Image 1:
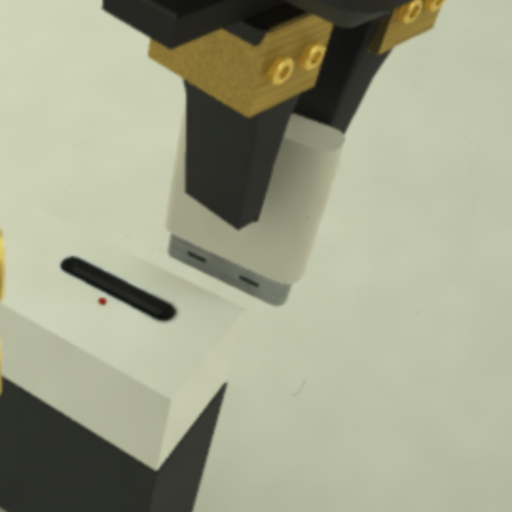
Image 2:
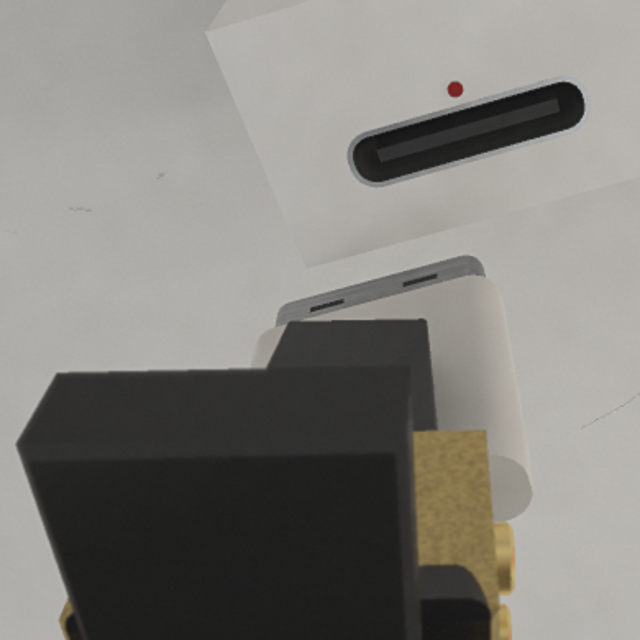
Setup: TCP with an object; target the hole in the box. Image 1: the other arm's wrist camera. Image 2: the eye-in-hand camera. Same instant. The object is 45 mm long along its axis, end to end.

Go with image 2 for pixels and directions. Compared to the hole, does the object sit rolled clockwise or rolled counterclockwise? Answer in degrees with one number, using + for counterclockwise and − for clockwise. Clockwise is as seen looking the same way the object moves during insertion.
0

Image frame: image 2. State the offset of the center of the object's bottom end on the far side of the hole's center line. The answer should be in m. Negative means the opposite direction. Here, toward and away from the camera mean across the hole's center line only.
+0.0235

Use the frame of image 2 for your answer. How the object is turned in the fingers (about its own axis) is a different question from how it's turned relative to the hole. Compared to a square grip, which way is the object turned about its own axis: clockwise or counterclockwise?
Counterclockwise
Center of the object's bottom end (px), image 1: (225, 274)
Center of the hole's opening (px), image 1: (116, 287)
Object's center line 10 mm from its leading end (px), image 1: (232, 243)
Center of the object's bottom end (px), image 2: (380, 296)
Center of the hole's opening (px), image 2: (468, 133)
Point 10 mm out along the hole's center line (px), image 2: (472, 162)
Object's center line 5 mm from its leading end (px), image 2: (380, 314)
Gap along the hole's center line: 0.0006 m
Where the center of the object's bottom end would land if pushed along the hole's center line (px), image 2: (380, 294)
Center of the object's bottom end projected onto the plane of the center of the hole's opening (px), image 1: (225, 276)
